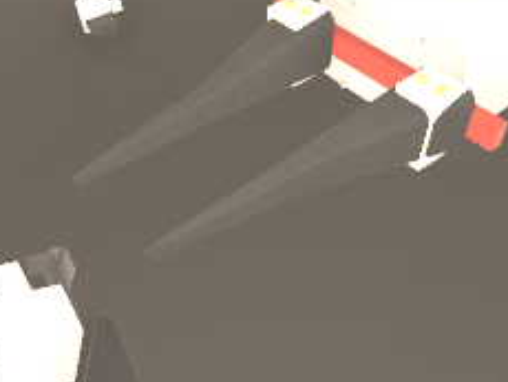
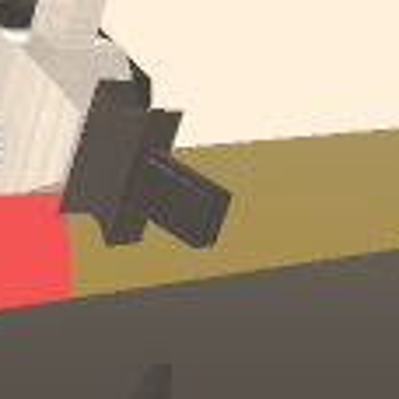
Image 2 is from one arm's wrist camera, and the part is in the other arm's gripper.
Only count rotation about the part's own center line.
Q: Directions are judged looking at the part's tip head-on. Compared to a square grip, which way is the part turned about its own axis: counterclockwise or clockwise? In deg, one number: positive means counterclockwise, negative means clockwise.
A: -16
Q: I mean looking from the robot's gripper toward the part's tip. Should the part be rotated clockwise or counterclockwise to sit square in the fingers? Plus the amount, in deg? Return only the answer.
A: 16 degrees clockwise
